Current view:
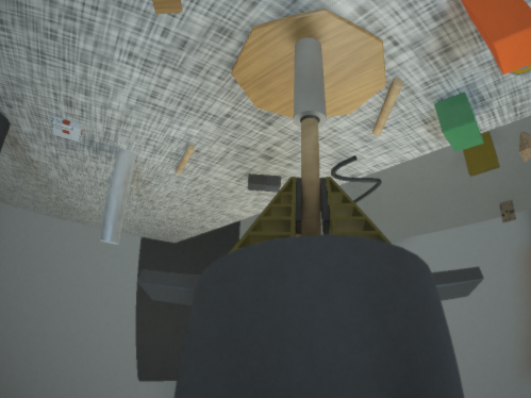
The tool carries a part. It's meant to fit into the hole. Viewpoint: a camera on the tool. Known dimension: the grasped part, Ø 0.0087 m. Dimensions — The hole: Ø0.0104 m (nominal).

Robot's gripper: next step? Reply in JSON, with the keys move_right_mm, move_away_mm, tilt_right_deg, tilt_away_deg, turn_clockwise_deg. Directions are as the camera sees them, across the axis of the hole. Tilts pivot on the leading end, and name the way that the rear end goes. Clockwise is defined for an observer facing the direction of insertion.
{"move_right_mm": 0.1, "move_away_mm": -0.1, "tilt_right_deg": 0, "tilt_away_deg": 0, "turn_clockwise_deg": 0}
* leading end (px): (309, 120)
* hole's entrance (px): (310, 120)
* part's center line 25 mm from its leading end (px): (310, 164)
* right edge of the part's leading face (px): (315, 120)
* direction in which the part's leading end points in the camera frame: [0.00, -0.94, 0.34]
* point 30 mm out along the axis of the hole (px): (311, 173)
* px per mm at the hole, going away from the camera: 1.1
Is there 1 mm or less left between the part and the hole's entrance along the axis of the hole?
yes
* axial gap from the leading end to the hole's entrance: 0.2 mm
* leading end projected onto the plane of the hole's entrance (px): (309, 120)
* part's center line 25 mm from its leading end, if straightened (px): (310, 164)
